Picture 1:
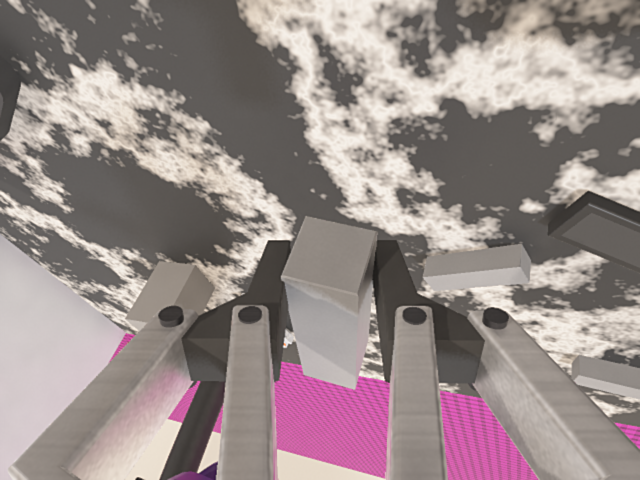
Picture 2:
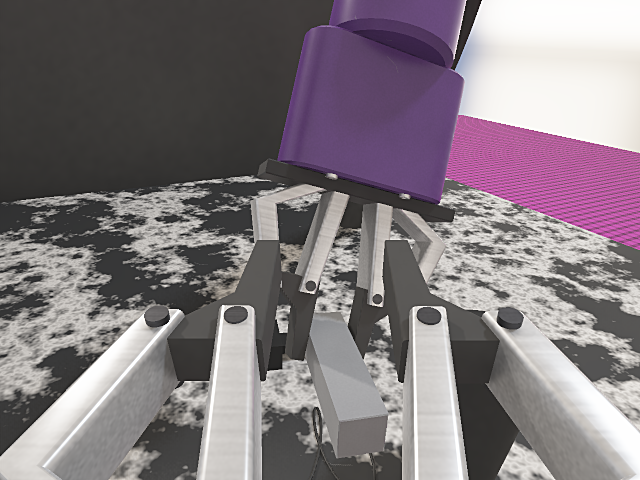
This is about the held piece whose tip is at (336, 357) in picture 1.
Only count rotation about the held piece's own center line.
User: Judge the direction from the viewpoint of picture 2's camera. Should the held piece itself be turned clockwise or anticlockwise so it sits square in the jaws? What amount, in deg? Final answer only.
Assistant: 16 degrees clockwise

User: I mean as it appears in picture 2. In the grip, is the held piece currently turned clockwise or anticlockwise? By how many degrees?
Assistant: 16 degrees anticlockwise
